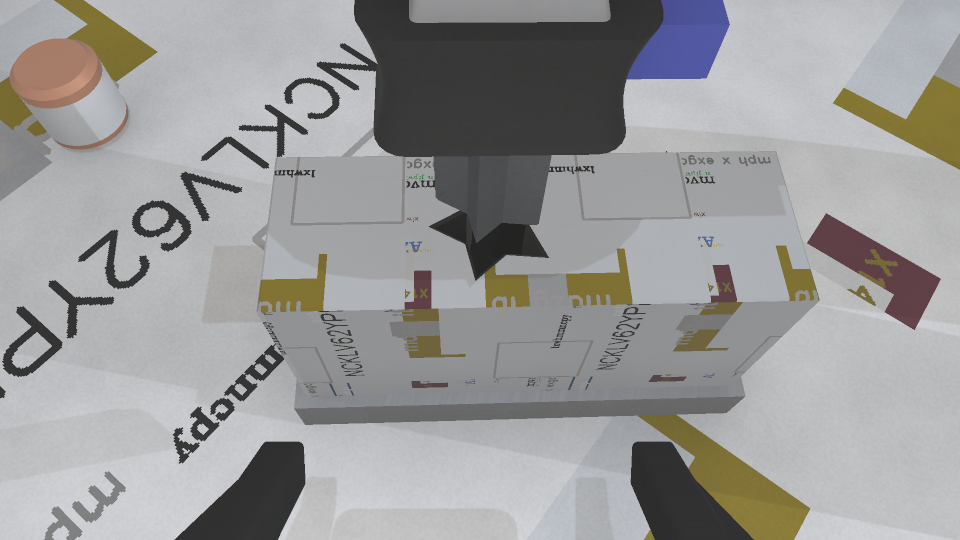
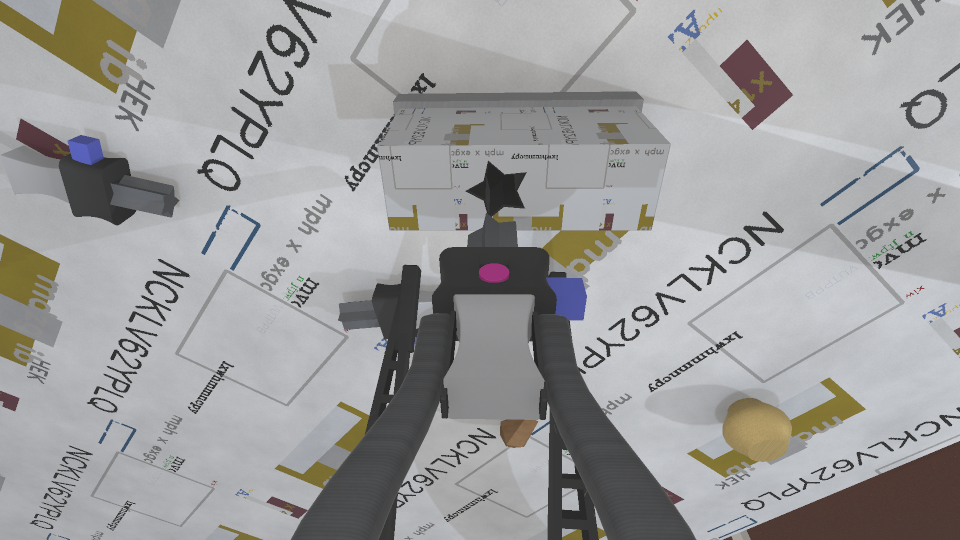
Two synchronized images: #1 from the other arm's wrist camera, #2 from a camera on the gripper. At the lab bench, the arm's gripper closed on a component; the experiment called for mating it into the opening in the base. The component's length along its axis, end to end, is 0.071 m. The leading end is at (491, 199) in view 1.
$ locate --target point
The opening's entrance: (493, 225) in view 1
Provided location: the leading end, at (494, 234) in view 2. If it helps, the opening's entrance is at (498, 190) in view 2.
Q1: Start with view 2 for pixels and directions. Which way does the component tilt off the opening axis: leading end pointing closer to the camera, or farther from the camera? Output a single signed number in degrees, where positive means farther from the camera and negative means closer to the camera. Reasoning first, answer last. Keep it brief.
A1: If it were straight, the component would be seen about 30° from end-on
It's seen about 30° from end-on
Its tail end leans 30 - 30 = 0°
Final answer: 0
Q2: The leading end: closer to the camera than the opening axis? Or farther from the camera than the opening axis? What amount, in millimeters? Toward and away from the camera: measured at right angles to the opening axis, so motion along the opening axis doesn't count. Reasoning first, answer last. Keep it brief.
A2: View 2: leading end at (494, 234), opening at (498, 190)
View 1: leading end at (491, 199), opening at (493, 225)
Let g be the gap along the axis, d the offset away from view 2's camera, and s the offset to the right in view 2
s ≈ -1.6 mm
In view 2 it looks 14.6 mm out along the axis: 0.42 g + 0.91 d + 0.01 s = 14.6
In view 1 it looks 4.1 mm out along the axis: 0.53 g - 0.84 d + 0.1 s = 4.1
Solving: g = 19.3 mm, d = 7.1 mm
Final answer: 7.1 mm farther
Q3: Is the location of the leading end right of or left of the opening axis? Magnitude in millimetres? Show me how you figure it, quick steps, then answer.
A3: Leading end at (494, 234), opening at (498, 190)
Gap along the axis ≈ 19.4 mm
Pushed straight in, it lands at (494, 208)
Its miss has a component of 4.3 px left
Scale that way ≈ 2.67 px/mm
Offset = 4.3 / 2.67 = 1.6 mm
Final answer: 1.6 mm left
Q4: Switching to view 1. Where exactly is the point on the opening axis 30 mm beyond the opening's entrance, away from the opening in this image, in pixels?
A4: (502, 122)
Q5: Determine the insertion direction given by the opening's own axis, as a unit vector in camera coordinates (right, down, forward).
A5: [-0.03, 0.47, 0.88]
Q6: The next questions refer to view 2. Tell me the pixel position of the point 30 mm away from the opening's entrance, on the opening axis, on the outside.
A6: (499, 231)
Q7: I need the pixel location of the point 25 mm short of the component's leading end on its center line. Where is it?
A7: (494, 276)
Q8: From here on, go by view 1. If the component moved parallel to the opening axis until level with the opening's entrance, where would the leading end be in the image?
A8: (486, 258)
